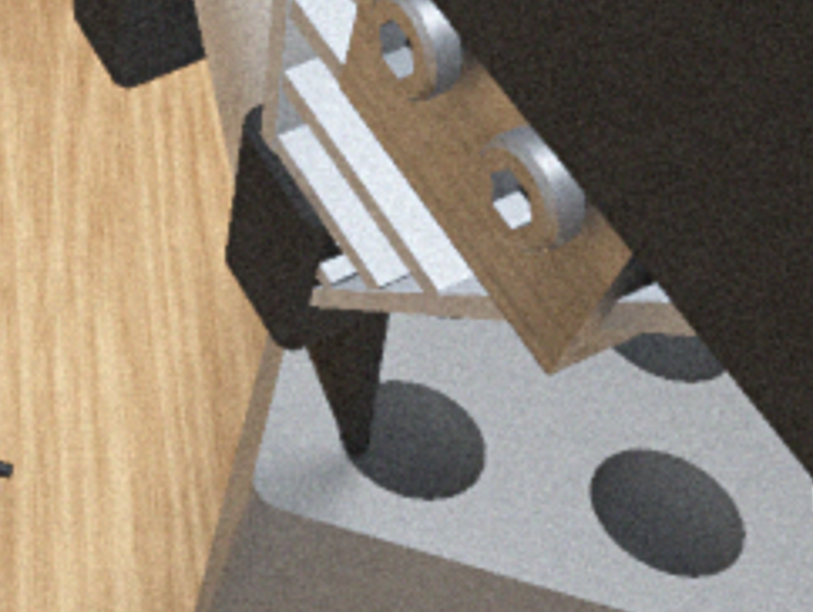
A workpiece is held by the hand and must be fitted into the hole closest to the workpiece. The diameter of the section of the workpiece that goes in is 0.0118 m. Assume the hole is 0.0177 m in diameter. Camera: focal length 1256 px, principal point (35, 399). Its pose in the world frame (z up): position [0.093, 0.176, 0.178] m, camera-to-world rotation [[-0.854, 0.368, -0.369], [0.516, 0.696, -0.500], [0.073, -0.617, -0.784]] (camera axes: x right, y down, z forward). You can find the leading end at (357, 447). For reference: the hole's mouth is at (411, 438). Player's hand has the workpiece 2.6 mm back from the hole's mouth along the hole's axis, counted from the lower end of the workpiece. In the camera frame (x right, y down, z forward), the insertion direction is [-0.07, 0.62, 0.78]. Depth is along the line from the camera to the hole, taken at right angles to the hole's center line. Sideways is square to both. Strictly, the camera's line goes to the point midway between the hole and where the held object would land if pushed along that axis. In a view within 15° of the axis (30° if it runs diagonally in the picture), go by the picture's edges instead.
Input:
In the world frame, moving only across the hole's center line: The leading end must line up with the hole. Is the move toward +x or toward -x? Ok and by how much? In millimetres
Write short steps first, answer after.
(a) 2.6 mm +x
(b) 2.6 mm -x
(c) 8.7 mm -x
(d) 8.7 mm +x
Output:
Move to the right ≈ 5.1 mm, along [-0.49, 0.87, 0.00]
Move away from the viewer ≈ 7.1 mm, along [-0.87, -0.49, 0.00]
x: 5.1 × -0.49 + 7.1 × -0.87 = -8.7 mm
Answer: c
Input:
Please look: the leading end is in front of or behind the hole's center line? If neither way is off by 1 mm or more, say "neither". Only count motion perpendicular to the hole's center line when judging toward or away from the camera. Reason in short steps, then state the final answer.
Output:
Leading end at (357, 447), hole at (411, 438)
Gap along the axis ≈ 2.6 mm
Pushed straight in, it lands at (351, 460)
Its miss has a component of 46.0 px toward the viewer
Scale that way ≈ 6.47 px/mm
Offset = 46.0 / 6.47 = 7.1 mm
Answer: In front
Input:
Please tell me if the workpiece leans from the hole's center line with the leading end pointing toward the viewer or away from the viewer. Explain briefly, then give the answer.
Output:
Leading end at (357, 447)
20 mm back along its center line: (347, 360)
If it were straight, that would be at (410, 333)
The difference has a component of 41.4 px toward the viewer
At about 7.06 px/mm, that's 41.4 / 7.06 = 5.9 mm
Its upper end leans asin(5.9 / 20) = 17° that way, so its leading end points away from the viewer
Answer: Away
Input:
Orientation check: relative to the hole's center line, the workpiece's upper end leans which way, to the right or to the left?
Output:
Left
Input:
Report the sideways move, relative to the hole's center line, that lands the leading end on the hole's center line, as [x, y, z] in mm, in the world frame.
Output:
[-8.7, 1.0, 0.0]
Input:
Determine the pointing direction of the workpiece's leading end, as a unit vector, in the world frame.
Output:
[-0.36, 0.05, -0.93]
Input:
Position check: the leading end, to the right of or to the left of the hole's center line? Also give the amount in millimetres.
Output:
Left, 5.1 mm
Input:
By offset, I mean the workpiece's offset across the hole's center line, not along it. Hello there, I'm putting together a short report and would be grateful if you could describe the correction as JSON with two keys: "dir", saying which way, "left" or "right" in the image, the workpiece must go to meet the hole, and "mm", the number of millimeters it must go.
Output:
{"dir": "right", "mm": 5.1}
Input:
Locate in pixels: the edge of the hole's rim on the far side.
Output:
(435, 389)
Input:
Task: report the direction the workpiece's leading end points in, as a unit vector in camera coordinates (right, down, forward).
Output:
[0.27, 0.47, 0.84]
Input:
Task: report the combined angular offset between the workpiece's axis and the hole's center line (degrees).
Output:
21°
